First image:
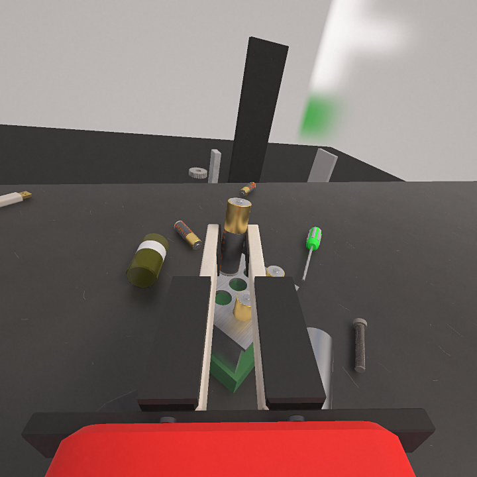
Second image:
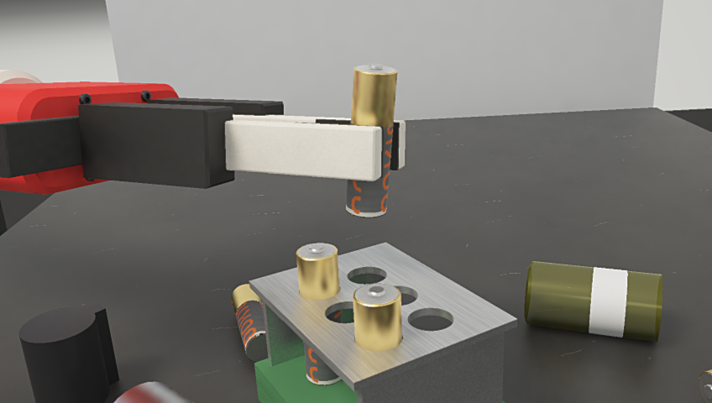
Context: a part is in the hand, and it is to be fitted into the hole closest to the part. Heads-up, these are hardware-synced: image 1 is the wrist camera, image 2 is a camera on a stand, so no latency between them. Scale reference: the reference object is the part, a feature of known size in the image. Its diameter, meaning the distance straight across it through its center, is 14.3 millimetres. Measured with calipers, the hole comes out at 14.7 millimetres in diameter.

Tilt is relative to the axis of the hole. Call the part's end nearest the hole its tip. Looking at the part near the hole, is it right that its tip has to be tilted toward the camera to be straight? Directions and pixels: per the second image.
Yes

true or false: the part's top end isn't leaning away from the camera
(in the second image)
true

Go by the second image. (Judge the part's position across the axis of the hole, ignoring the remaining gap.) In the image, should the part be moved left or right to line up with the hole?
Left

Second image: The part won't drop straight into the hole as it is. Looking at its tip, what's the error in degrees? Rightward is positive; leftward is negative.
-6°

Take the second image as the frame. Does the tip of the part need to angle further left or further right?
Further right

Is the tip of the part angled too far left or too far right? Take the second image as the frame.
Too far left
